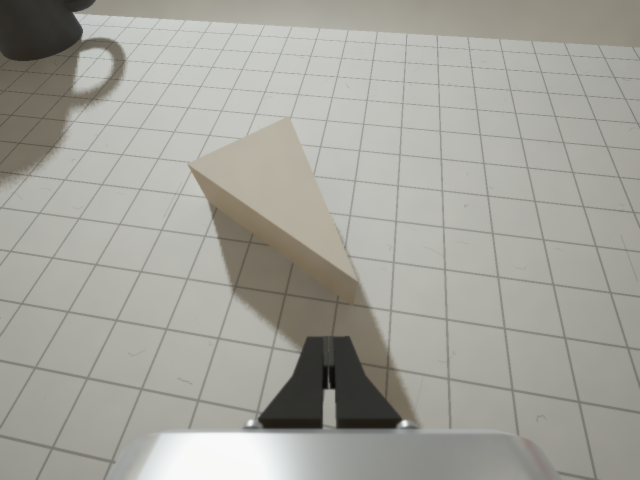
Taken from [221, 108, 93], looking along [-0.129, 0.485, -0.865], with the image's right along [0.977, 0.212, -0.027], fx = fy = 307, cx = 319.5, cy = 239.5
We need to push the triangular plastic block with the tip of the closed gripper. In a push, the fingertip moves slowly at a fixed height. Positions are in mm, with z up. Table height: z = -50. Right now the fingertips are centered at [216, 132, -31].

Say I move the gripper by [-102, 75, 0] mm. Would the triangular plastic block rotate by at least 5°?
No

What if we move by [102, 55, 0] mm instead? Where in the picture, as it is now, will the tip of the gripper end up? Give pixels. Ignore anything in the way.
[585, 268]
